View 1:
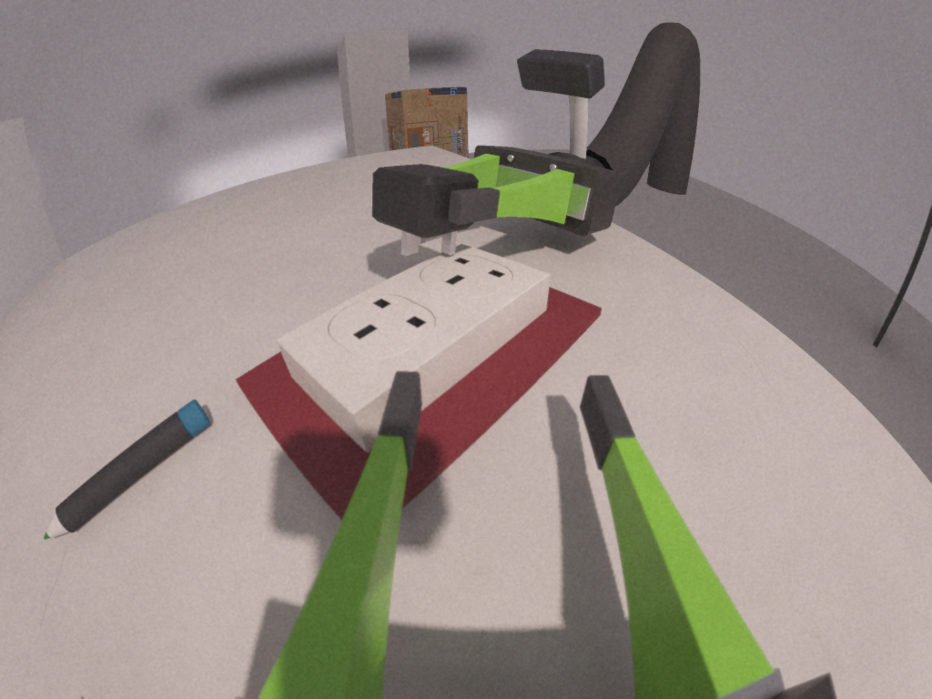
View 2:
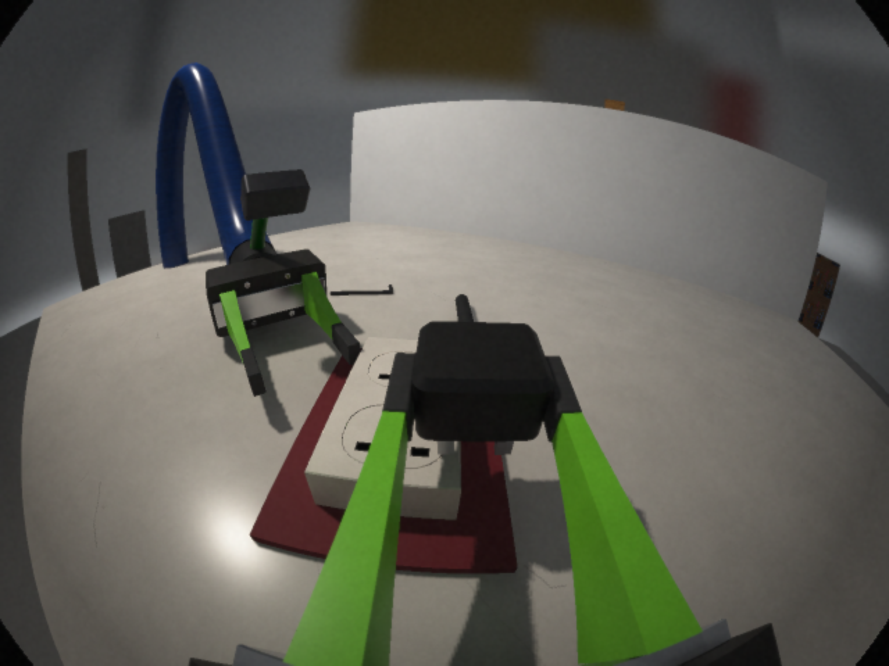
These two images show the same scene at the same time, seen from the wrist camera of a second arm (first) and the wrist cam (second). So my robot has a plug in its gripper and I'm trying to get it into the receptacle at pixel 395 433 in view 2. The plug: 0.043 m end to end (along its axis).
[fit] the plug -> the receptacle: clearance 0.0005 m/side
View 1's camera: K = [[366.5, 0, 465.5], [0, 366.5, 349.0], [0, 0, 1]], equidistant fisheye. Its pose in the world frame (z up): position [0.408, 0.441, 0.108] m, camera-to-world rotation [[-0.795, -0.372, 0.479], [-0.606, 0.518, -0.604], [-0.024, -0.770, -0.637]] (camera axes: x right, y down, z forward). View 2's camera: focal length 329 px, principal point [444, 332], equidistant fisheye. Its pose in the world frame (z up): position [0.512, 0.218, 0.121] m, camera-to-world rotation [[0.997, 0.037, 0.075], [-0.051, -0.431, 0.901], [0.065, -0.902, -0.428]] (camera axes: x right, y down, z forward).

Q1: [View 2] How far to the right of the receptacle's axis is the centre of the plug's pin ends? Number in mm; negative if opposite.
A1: +31.8
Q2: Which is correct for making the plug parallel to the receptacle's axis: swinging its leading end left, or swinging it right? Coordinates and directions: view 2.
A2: Left
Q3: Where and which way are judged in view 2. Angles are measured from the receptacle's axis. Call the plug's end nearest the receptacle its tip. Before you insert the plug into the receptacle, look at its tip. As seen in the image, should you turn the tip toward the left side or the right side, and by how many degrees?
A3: The left side, 3 degrees
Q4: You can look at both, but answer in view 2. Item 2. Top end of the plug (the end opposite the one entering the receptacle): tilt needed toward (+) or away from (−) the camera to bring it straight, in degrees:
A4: -8°
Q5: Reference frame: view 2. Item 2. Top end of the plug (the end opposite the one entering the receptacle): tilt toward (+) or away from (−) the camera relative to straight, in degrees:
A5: 8°
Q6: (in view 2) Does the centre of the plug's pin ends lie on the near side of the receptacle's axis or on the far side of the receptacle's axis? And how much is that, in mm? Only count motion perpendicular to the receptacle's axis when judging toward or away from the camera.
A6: 0.2 mm to the near side
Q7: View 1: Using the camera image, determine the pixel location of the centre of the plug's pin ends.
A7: [420, 251]
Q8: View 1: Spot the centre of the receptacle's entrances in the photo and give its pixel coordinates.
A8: [465, 273]
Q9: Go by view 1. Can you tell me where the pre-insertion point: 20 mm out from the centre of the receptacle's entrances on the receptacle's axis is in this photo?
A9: [464, 235]
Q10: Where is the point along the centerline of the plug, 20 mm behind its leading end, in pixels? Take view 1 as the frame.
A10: [422, 214]
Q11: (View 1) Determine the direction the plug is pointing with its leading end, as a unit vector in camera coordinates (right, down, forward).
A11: [-0.10, 0.81, 0.58]
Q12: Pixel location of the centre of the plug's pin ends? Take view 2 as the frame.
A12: [473, 433]
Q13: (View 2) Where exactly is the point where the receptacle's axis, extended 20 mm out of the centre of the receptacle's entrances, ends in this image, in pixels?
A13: [394, 395]
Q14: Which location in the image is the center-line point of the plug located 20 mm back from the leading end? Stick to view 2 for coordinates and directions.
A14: [477, 398]
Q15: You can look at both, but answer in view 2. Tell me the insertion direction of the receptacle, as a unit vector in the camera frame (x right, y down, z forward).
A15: [-0.07, 0.90, 0.43]
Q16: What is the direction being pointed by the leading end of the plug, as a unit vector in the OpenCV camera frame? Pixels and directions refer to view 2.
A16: [-0.01, 0.84, 0.55]
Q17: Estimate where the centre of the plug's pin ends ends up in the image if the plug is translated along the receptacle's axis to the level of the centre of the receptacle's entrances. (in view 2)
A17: [472, 438]
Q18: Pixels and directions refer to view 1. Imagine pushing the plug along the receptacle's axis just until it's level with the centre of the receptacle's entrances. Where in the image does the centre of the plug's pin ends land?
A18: [420, 256]
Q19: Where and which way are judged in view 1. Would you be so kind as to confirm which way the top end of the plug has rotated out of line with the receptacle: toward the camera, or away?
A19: Away
